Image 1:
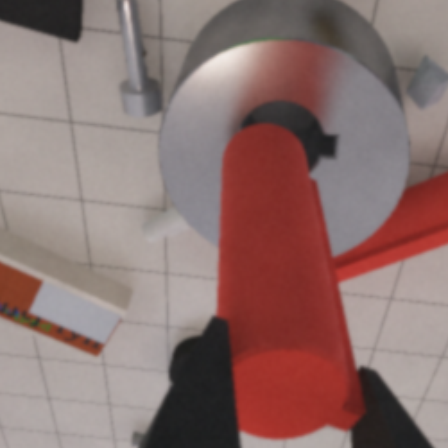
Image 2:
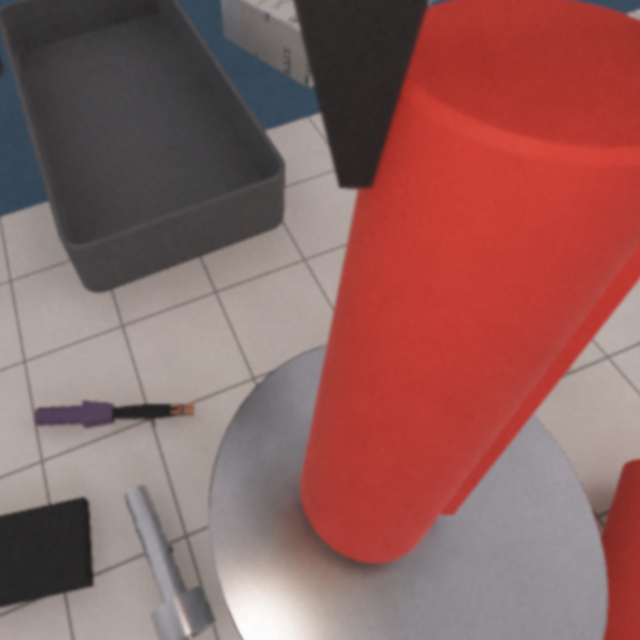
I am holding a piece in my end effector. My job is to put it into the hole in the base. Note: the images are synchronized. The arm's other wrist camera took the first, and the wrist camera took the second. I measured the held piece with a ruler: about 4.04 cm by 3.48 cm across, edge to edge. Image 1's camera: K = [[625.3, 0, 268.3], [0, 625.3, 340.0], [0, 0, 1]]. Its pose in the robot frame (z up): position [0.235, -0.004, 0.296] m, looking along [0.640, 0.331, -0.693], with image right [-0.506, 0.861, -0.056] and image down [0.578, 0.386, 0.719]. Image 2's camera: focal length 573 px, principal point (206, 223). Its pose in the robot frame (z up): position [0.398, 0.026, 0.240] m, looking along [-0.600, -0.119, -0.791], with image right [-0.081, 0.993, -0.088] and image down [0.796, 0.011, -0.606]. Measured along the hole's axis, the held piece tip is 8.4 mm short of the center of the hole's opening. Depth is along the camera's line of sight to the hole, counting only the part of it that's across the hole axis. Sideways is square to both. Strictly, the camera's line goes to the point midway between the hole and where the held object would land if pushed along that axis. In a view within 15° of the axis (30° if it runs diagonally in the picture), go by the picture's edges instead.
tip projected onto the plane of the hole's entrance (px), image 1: (265, 153)
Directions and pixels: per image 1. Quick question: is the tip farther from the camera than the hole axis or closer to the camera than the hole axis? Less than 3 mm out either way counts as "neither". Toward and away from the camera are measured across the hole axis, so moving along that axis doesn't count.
farther
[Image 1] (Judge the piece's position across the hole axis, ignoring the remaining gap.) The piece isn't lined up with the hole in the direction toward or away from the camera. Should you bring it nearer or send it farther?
Nearer
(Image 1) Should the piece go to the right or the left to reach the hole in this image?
The right
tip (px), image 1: (264, 163)
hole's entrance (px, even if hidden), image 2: (368, 474)
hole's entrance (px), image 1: (280, 143)
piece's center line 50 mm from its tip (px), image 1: (268, 226)
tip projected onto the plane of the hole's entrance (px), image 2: (359, 500)
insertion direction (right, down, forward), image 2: [0.09, 0.61, 0.79]
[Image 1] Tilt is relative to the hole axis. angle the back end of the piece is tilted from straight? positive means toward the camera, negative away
+6°
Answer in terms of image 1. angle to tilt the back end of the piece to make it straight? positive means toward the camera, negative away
-6°
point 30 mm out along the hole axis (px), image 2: (384, 443)
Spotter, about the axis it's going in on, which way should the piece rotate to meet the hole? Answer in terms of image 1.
Counterclockwise
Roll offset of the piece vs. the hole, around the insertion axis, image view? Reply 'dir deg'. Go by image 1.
cw 27
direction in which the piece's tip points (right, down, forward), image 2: [0.04, 0.70, 0.71]
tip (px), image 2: (363, 493)
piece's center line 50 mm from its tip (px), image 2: (398, 409)
